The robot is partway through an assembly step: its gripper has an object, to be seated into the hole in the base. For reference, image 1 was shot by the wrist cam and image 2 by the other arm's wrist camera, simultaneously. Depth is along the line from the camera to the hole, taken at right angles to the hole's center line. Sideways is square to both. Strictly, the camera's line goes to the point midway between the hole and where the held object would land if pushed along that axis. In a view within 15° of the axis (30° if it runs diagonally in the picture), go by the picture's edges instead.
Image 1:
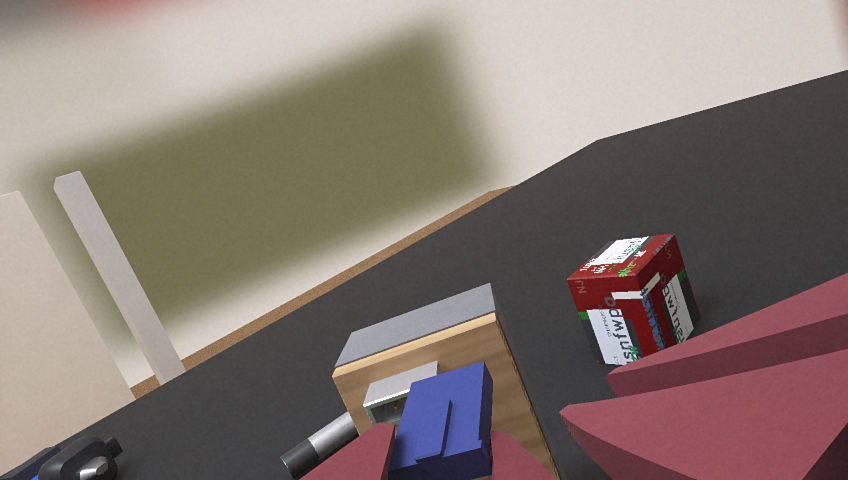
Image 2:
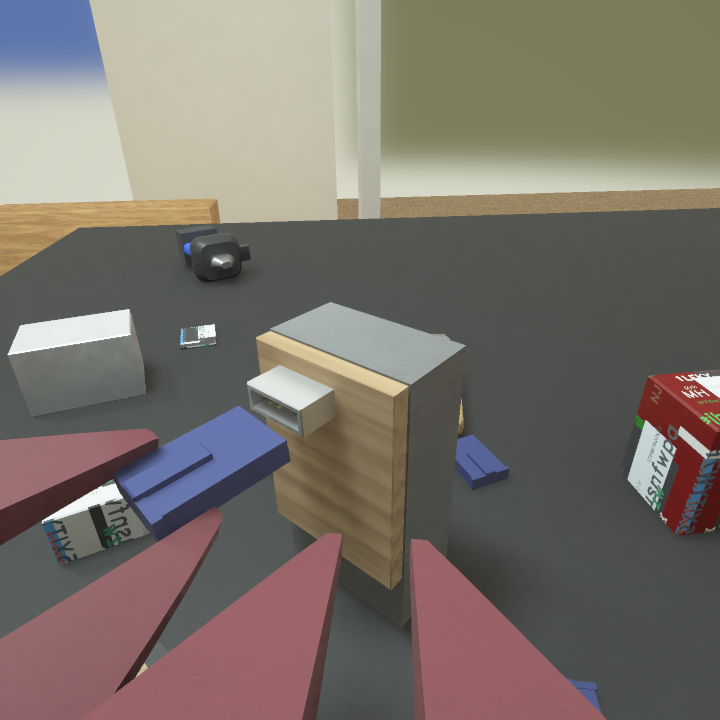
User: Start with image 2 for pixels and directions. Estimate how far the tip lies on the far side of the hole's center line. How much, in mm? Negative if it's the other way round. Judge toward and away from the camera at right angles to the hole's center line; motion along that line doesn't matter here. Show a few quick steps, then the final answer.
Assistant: Image 2: tip at [264, 431], hole at [273, 409]
Image 1: tip at [452, 381], hole at [405, 407]
Let g be the gap along the axis, d the offset away from image 2's camera, and s the offset downward in image 2
s ≈ 3.4 mm
In image 2 it looks 4.0 mm out along the axis: 0.86 g + 0.51 d - 0.01 s = 4.0
In image 1 it looks -7.6 mm out along the axis: 0.51 g + 0.82 d + 0.25 s = -7.6
Solving: g = 17.1 mm, d = -20.9 mm
So: -20.9

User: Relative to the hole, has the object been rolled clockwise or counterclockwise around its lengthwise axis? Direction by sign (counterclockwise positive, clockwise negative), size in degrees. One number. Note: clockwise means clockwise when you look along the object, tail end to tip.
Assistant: 1

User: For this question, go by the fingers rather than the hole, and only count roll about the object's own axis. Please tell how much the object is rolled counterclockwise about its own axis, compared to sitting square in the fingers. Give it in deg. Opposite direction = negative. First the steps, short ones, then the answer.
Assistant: Across its tip, its midline runs from [262, 421] to [266, 441]
Square in the fingers, that would run from [265, 424] to [263, 438]
So it's rolled about 26° counterclockwise
So: 26

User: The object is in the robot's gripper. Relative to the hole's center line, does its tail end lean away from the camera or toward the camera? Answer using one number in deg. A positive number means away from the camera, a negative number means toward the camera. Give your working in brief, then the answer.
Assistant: Tip at [264, 431]
20 mm back along its center line: [177, 482]
If it were straight, that would be at [182, 482]
The difference has a component of 5.4 px away from the camera
At about 1.87 px/mm, that's 5.4 / 1.87 = 2.9 mm
Its tail end leans asin(2.9 / 20) = 8° that way, so its tip points toward the camera
So: 8
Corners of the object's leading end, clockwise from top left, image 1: [411, 381], [484, 360], [493, 380], [421, 400]
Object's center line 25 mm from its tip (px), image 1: [438, 459]
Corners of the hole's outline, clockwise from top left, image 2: [250, 389], [296, 412], [298, 431], [252, 406]
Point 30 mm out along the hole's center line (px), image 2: [173, 467]
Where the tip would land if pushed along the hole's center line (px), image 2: [320, 397]
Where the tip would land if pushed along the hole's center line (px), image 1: [452, 349]
